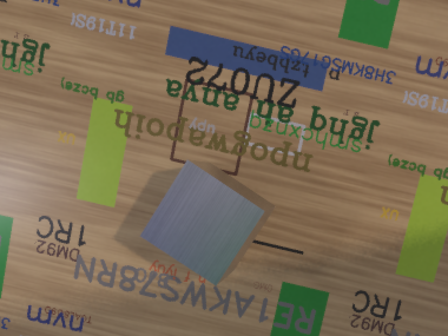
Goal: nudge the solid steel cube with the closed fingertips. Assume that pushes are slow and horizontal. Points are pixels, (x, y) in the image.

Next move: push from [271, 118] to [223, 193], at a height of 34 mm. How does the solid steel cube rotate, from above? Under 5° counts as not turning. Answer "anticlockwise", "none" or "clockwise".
none
